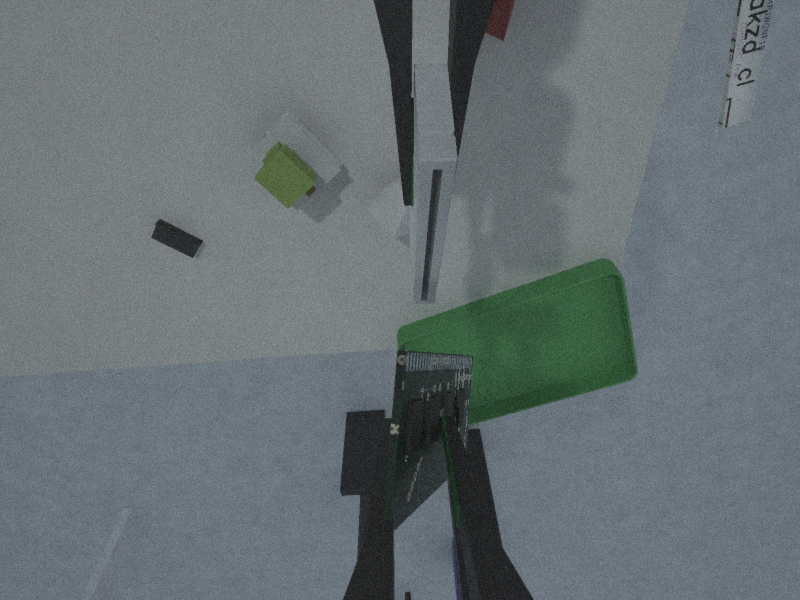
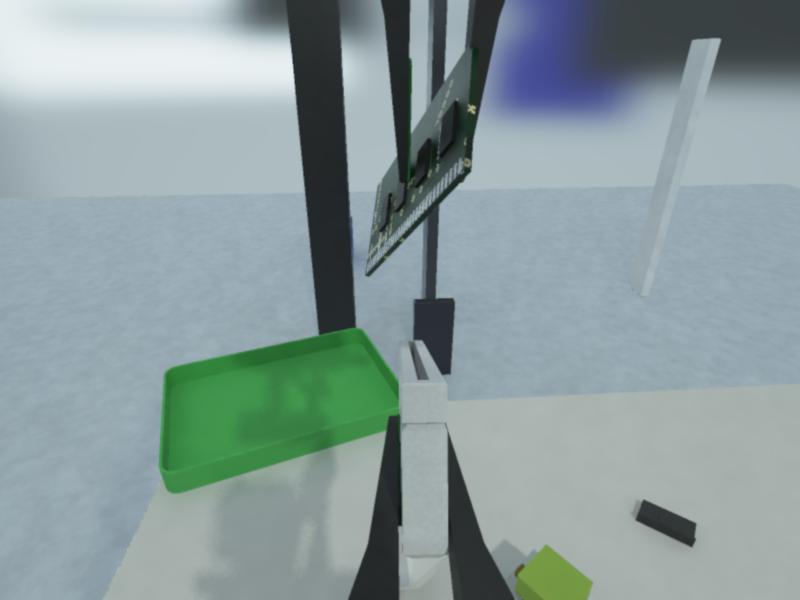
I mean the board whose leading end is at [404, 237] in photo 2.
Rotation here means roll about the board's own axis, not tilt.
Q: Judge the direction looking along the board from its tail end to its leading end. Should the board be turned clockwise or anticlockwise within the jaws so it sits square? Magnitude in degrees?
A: Clockwise, 21°
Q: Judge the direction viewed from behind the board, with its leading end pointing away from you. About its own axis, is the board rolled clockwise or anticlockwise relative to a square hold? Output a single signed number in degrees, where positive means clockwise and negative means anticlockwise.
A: -21
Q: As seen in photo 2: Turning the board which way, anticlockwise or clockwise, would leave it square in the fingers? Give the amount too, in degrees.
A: Anticlockwise, 21°
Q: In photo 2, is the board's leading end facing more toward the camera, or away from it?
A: Toward
